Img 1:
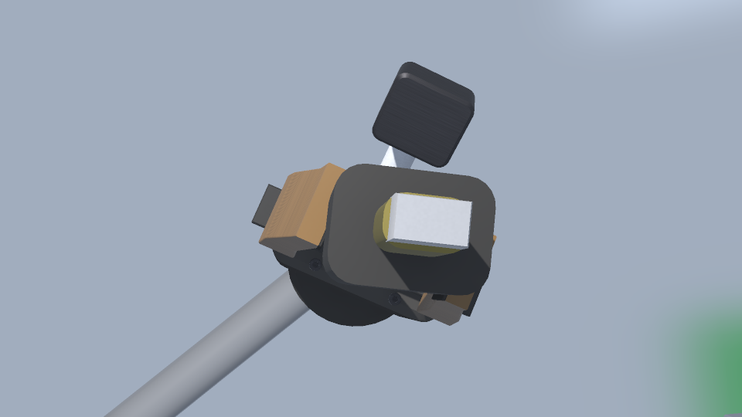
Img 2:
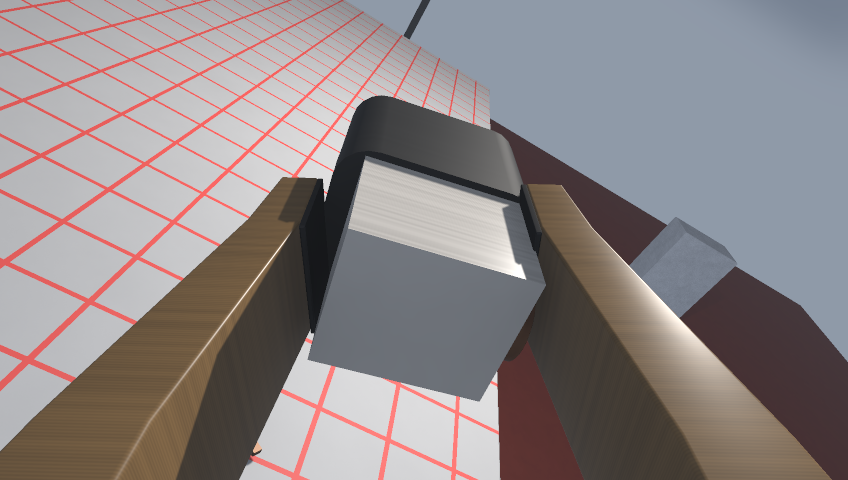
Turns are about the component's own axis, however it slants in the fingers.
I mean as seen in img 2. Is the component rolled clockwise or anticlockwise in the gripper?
Clockwise
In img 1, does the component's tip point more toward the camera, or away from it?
Toward
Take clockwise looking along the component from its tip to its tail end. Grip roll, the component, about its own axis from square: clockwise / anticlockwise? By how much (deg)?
Anticlockwise, 17.2 deg
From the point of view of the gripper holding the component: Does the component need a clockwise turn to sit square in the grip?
No
